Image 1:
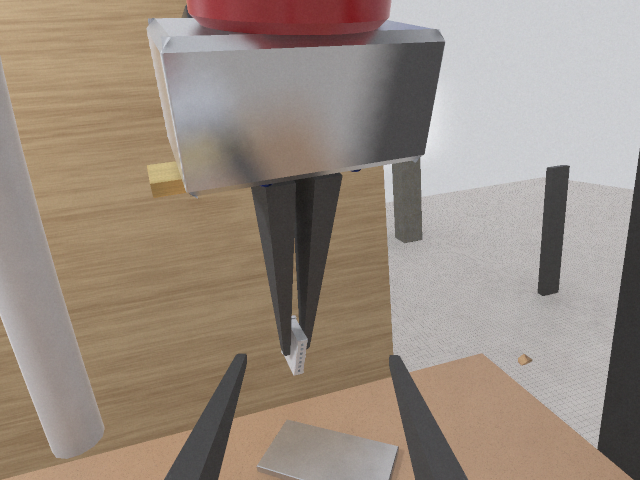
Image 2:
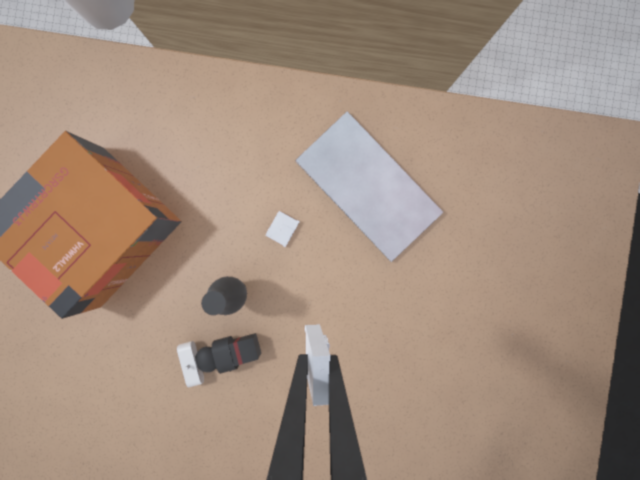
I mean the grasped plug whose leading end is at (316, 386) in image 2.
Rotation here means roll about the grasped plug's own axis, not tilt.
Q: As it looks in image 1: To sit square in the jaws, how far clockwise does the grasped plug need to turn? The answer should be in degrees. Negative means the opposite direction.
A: -8
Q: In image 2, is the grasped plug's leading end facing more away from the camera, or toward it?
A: Away
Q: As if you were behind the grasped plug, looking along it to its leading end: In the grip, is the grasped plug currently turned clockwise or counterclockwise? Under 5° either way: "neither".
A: Counterclockwise
